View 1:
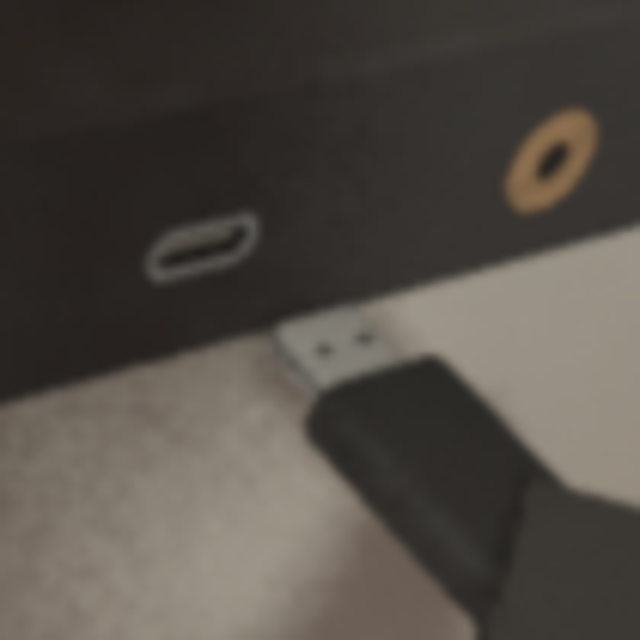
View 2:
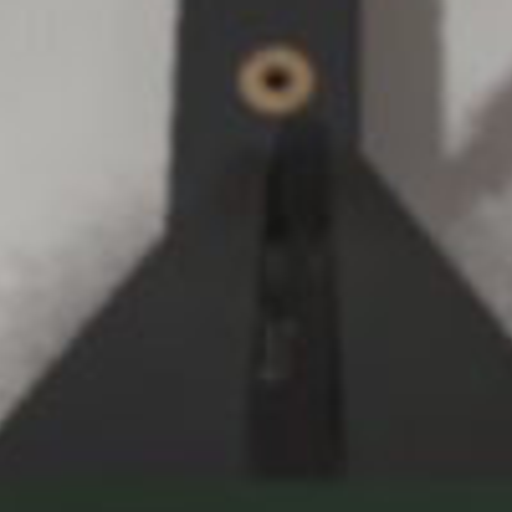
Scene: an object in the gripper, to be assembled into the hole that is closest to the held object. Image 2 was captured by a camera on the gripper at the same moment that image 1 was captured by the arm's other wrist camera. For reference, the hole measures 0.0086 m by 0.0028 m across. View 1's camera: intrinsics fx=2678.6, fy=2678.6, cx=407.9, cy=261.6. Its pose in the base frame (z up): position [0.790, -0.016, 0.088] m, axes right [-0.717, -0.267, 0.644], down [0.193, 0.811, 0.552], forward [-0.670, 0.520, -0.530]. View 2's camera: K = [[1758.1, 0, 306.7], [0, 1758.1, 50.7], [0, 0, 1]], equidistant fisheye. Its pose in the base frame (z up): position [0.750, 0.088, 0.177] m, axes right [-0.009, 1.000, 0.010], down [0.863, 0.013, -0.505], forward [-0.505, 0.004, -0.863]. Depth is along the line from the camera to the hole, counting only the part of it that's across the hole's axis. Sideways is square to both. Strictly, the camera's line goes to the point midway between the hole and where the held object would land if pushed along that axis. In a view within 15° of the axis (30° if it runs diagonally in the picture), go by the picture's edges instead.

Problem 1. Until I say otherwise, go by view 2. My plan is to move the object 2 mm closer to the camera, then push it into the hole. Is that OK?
No. Tilt the object's tail end 6° left, pivoting on its leading end. Then make that move, and guide it straight in.
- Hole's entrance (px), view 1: (202, 247)
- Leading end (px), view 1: (309, 326)
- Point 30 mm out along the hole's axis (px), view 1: (482, 502)
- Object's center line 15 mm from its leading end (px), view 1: (444, 471)
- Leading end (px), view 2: (273, 295)
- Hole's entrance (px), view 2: (271, 340)
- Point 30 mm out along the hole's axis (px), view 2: (269, 238)
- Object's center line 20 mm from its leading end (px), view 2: (291, 223)
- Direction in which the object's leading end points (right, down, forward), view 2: [-0.11, 0.50, 0.86]
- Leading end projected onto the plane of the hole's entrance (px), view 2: (274, 326)
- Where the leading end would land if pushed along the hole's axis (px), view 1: (220, 246)
